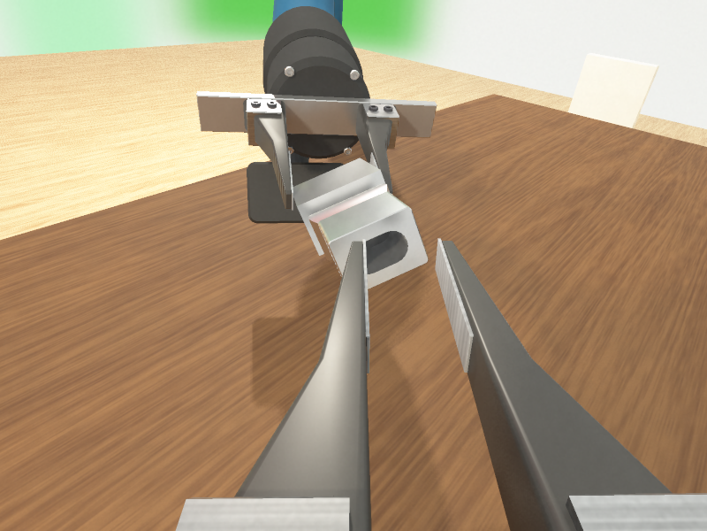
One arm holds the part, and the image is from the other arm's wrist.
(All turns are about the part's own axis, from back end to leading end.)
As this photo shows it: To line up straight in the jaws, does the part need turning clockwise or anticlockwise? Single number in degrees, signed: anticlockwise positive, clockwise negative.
-24
